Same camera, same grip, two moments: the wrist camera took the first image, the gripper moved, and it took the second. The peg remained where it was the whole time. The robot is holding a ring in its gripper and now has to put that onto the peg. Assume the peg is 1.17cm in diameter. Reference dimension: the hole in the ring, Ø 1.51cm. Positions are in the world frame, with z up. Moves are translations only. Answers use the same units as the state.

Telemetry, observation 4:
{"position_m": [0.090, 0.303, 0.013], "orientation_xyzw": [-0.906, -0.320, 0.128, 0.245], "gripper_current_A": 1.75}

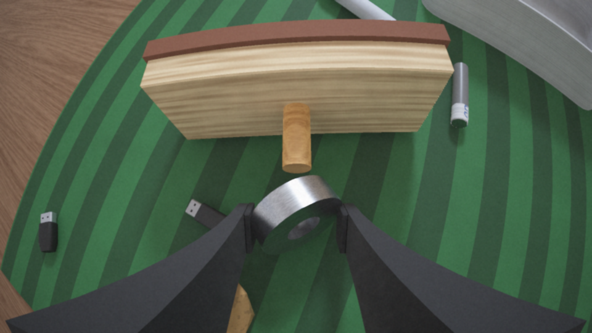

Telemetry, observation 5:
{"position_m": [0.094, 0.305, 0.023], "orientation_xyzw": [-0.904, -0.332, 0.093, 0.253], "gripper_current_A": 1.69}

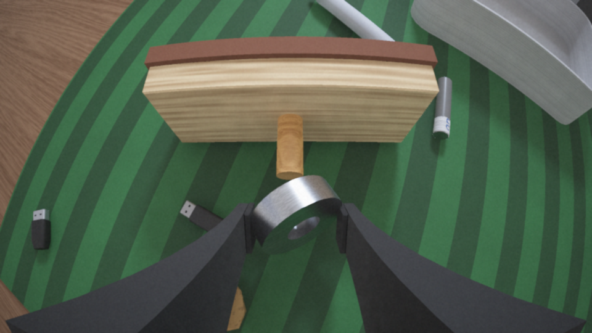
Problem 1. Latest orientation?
[-0.904, -0.332, 0.093, 0.253]

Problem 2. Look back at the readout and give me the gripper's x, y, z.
[0.094, 0.305, 0.023]

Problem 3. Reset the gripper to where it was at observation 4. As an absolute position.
[0.090, 0.303, 0.013]
